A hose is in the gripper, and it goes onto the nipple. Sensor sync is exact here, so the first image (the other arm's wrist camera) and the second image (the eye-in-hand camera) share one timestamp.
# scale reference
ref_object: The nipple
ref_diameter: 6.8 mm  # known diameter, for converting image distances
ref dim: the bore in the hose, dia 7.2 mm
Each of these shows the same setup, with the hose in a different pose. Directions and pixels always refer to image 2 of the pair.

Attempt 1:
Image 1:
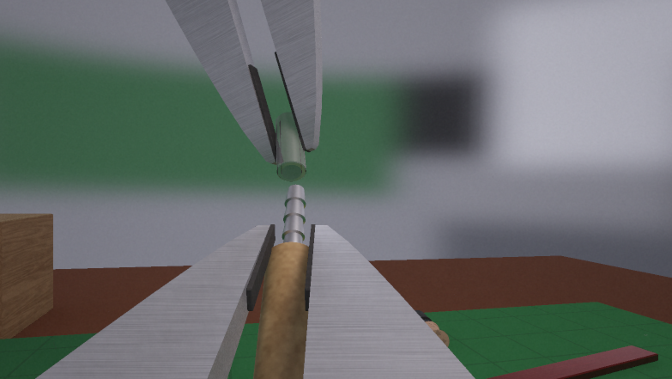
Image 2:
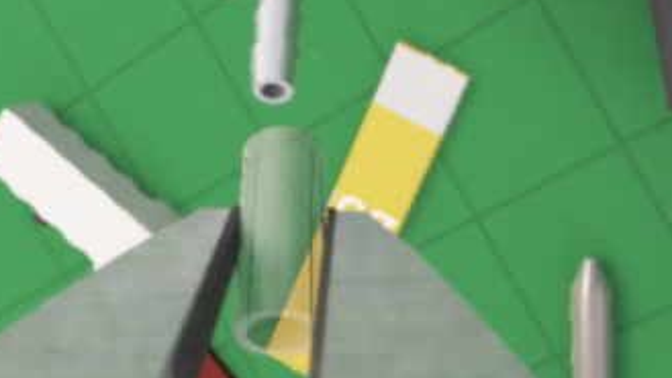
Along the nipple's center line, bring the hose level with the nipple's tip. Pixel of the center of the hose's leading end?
[289, 91]
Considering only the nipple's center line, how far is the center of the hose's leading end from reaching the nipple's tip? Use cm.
1.0 cm

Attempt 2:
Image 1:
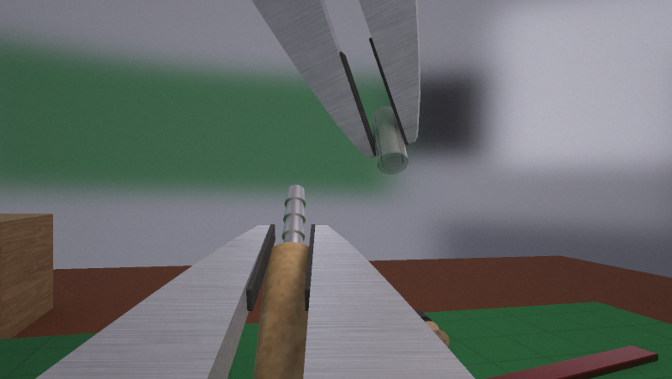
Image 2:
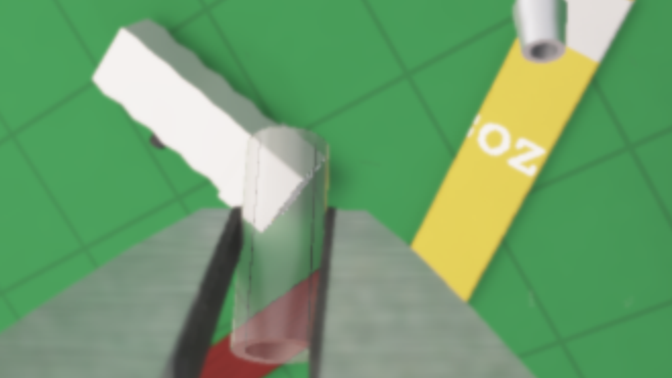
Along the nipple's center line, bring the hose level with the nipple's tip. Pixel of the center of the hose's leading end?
[291, 91]
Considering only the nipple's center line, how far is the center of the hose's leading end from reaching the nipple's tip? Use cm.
0.8 cm
